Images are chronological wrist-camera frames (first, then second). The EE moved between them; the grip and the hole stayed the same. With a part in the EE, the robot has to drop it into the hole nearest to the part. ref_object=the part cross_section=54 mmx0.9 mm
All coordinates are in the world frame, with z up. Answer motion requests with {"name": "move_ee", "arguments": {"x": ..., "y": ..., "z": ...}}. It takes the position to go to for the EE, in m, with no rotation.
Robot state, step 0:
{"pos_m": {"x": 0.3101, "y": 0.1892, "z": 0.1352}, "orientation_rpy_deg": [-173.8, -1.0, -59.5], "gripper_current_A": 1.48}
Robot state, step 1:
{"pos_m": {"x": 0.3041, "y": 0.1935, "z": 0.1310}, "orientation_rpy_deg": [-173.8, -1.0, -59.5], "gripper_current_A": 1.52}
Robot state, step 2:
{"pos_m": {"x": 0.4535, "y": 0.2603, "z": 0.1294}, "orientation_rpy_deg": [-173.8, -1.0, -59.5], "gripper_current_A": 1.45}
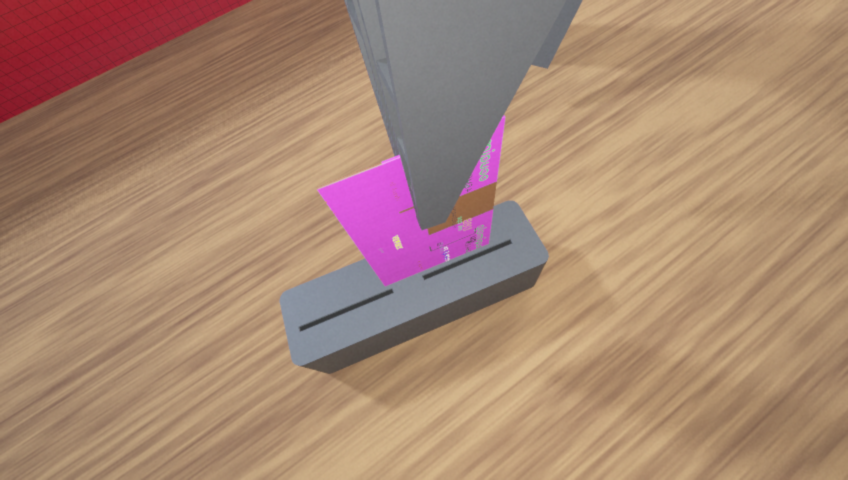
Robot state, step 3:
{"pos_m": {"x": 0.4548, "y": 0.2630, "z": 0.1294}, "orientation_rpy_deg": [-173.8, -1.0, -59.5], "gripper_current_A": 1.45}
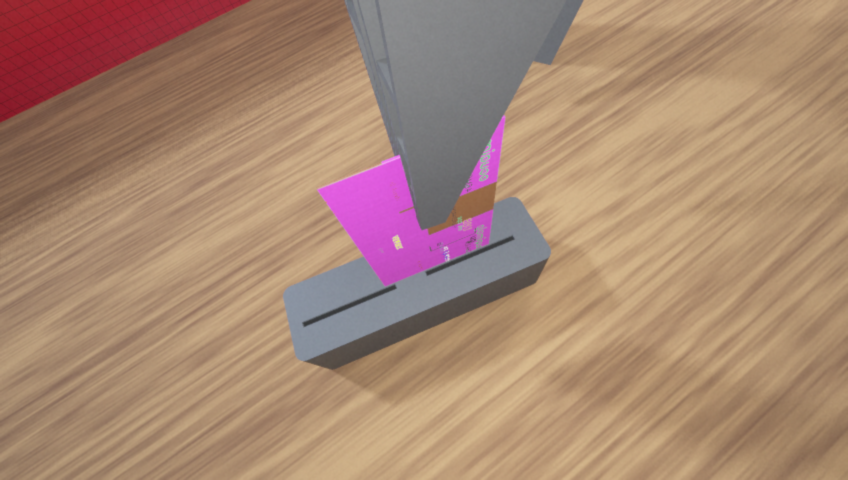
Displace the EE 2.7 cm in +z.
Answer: {"name": "move_ee", "arguments": {"x": 0.4548, "y": 0.2630, "z": 0.1564}}
